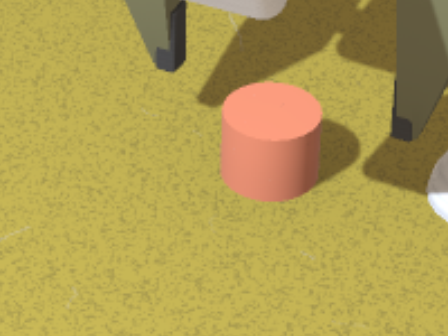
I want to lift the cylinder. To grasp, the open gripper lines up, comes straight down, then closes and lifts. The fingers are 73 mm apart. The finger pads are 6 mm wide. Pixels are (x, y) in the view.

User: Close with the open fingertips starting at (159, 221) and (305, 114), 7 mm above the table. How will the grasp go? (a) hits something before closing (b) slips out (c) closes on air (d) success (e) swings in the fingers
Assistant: d
